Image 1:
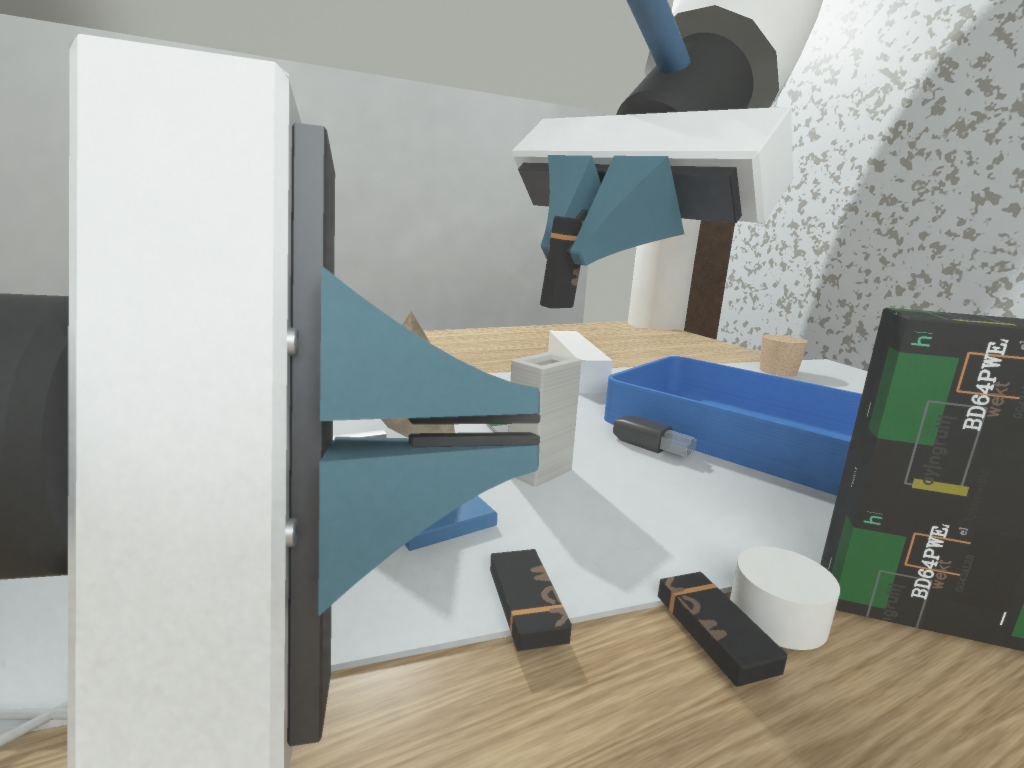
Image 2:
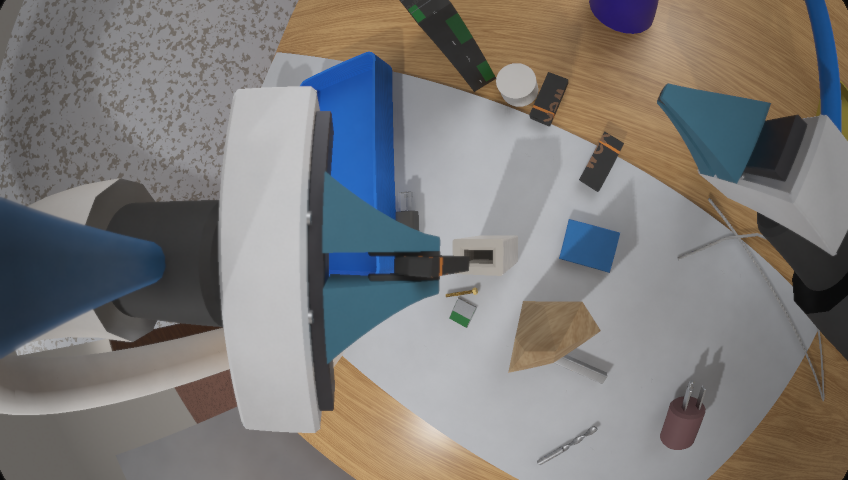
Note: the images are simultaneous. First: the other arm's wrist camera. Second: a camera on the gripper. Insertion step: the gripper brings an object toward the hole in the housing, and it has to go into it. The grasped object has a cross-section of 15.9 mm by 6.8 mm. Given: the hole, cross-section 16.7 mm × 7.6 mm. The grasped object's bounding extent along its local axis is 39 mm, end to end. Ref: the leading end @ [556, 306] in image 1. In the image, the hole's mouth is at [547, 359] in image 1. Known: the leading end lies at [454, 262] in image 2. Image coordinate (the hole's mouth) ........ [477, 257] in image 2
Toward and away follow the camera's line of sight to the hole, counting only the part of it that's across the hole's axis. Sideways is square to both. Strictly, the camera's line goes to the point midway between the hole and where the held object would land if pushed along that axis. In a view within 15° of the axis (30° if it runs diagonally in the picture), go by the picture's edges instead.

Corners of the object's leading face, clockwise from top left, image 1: [541, 305], [561, 305], [571, 307], [550, 308]
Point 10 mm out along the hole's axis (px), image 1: [548, 338]
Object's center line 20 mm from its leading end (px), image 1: [564, 262]
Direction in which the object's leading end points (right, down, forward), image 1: [-0.14, 0.94, 0.30]
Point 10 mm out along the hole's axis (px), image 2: [472, 259]
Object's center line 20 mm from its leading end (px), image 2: [435, 264]
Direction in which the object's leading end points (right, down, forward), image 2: [0.48, 0.03, 0.87]
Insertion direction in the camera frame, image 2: [0.44, -0.05, 0.90]
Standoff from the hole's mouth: 24 mm
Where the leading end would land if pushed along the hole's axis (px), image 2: [469, 257]
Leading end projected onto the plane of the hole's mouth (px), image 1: [552, 358]
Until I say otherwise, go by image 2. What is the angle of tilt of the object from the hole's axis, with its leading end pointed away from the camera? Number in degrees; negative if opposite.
-1
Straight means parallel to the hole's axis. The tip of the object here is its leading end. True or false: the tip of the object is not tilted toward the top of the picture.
True
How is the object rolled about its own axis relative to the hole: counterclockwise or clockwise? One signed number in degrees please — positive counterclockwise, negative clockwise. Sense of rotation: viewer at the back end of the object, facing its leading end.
-1
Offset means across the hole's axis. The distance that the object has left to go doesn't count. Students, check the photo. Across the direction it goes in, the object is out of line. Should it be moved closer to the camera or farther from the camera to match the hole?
Closer
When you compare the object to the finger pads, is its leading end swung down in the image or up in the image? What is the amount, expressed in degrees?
2 deg down
